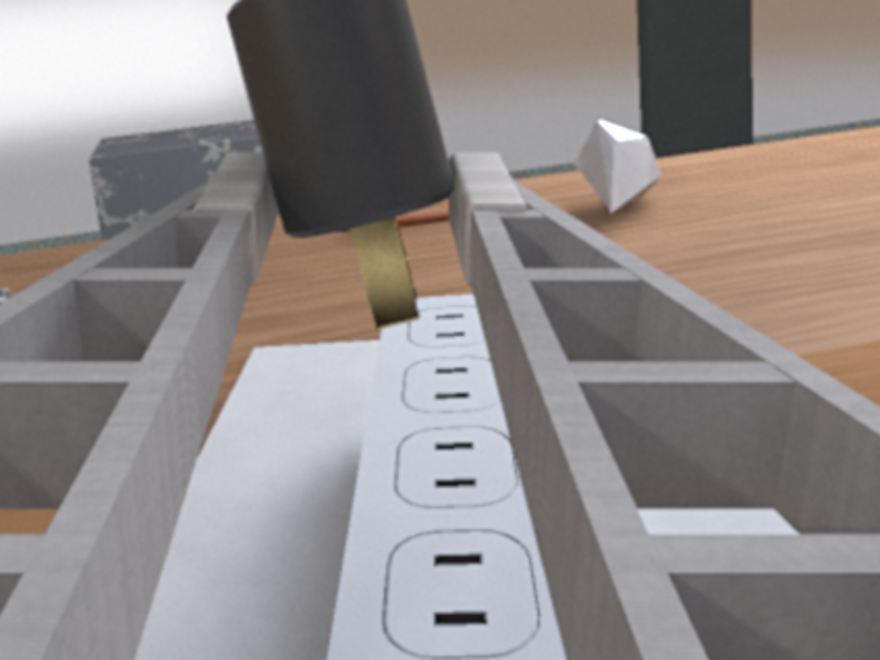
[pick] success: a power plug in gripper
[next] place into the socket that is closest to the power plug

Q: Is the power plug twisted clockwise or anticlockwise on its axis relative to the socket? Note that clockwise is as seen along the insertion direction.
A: Anticlockwise
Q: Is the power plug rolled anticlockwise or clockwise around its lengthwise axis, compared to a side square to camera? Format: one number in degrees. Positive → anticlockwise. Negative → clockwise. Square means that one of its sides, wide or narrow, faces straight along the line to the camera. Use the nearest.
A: -3.2
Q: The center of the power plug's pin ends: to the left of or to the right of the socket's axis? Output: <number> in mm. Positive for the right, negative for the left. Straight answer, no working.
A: -5
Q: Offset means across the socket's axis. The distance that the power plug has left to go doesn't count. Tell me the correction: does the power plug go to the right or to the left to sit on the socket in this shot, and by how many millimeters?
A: To the right, 5 millimeters
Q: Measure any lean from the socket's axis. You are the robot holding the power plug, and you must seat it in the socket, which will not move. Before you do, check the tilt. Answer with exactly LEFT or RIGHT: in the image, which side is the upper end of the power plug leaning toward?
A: LEFT
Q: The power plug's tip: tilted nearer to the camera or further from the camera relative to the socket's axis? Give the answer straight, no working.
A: Nearer
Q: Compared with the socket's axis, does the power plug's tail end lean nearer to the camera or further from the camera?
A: Further
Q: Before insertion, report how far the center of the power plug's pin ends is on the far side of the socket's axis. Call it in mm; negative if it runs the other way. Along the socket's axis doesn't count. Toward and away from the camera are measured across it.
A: 7
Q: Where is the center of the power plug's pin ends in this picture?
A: (398, 314)
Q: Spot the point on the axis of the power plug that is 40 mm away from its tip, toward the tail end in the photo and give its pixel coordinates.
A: (328, 49)
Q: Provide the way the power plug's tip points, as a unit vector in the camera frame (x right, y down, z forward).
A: [0.26, 0.97, 0.04]
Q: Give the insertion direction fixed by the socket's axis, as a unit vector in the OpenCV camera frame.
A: [0.09, 0.98, 0.20]
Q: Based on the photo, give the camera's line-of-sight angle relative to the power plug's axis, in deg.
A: 77.9°
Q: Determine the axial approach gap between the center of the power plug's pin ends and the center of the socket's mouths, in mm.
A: 41 mm
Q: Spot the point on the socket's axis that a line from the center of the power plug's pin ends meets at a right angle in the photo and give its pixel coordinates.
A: (437, 329)
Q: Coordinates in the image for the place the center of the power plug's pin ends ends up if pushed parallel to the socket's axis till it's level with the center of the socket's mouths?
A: (421, 560)
